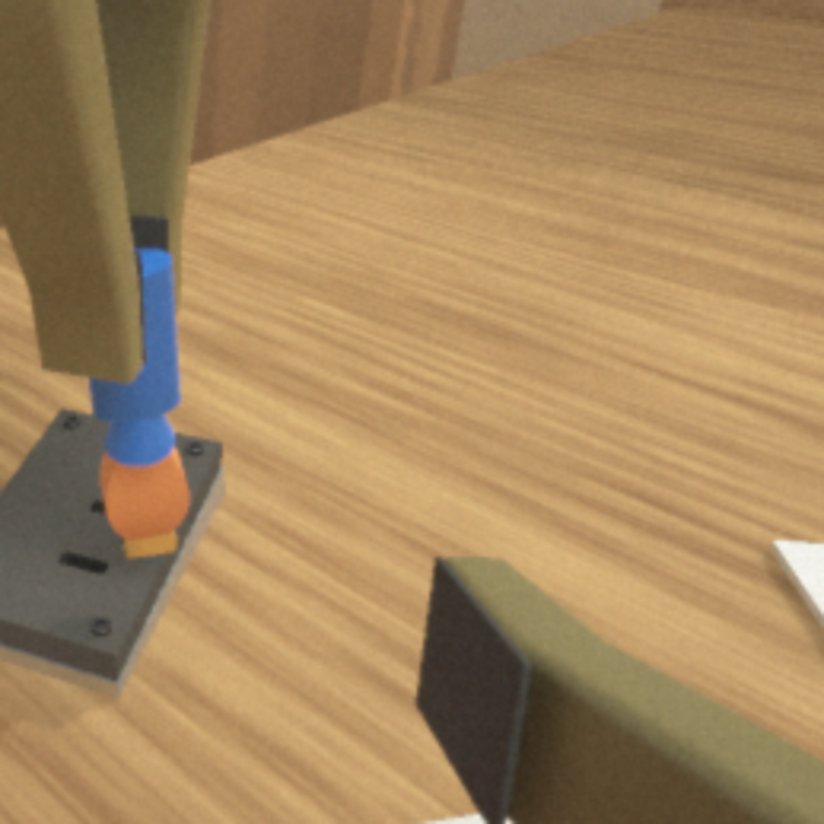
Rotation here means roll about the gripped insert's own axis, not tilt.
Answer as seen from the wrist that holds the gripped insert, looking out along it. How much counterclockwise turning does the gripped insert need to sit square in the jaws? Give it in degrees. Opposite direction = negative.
-30.3

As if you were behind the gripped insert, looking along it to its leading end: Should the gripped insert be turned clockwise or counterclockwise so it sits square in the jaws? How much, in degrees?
clockwise, 30.3°

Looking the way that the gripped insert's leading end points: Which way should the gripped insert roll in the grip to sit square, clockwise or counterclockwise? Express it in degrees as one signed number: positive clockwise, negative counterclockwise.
+30.3

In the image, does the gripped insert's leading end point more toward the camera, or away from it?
away
